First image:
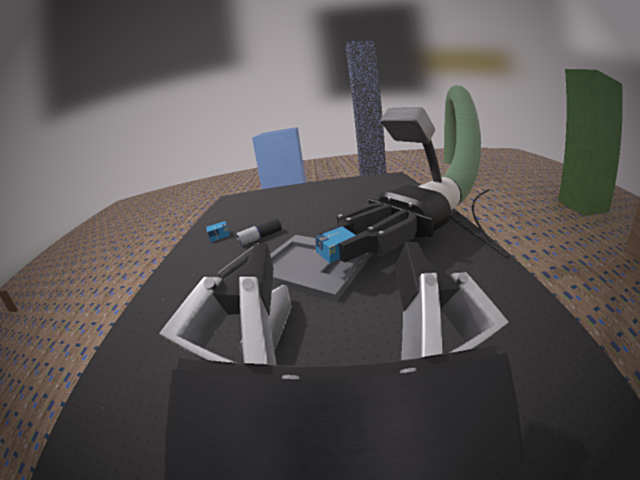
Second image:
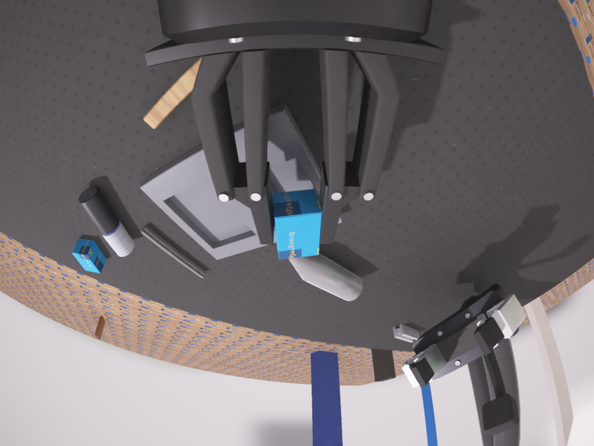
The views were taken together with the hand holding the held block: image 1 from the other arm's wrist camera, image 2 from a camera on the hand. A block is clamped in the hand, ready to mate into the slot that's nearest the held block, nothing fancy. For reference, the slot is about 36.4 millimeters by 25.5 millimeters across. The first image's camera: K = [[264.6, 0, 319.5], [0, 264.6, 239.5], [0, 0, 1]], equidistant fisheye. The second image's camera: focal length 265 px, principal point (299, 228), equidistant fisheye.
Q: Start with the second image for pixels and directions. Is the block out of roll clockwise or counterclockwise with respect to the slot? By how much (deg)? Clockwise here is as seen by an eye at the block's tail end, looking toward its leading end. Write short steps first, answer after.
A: Across its leading end, its midline runs from (274, 215) to (312, 211)
Matched to the slot, that would run from (276, 220) to (311, 205)
So it's rolled about 25° clockwise
Answer: clockwise, 25°
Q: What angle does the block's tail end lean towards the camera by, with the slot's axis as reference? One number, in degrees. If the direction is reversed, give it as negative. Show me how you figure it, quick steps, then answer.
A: If it were straight, the block would be seen about 45° from end-on
It's seen about 44° from end-on
Its tail end leans 45 - 44 = 1° closer to the camera, so its leading end points farther from the camera
Answer: 1
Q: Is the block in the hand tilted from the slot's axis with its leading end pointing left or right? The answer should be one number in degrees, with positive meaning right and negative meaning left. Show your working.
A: Leading end at (293, 213)
20 mm back along its center line: (299, 238)
If it were straight, that would be at (293, 239)
The difference has a component of 5.4 px right
At about 1.84 px/mm, that's 5.4 / 1.84 = 2.9 mm
Its tail end leans asin(2.9 / 20) = 8° that way, so its leading end points left
Answer: -8
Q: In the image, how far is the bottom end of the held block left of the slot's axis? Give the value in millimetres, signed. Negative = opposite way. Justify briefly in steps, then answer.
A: Leading end at (293, 213), slot at (291, 187)
Gap along the axis ≈ 19.4 mm
Pushed straight in, it lands at (293, 192)
Its miss has a component of 2.7 px right
Scale that way ≈ 1.56 px/mm
Offset = 2.7 / 1.56 = 1.7 mm
Answer: -1.7
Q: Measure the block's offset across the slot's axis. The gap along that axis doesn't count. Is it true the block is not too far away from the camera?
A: No
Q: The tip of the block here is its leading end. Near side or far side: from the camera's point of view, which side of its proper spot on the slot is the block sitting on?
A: Far side
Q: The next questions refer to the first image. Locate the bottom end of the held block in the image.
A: (335, 252)
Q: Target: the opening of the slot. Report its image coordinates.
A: (339, 265)
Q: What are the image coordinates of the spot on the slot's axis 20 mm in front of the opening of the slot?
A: (337, 249)
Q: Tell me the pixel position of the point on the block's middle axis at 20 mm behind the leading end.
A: (336, 236)
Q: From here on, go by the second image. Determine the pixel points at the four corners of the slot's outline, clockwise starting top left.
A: (259, 173), (297, 158), (320, 200), (286, 211)
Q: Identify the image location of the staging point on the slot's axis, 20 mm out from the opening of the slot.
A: (290, 209)
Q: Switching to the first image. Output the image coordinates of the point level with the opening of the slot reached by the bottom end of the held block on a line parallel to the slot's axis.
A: (337, 267)
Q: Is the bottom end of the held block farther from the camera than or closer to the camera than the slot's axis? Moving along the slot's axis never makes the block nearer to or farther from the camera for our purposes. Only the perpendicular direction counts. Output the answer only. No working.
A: closer
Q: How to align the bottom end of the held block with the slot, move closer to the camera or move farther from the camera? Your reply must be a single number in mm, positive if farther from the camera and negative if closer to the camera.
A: 3.6
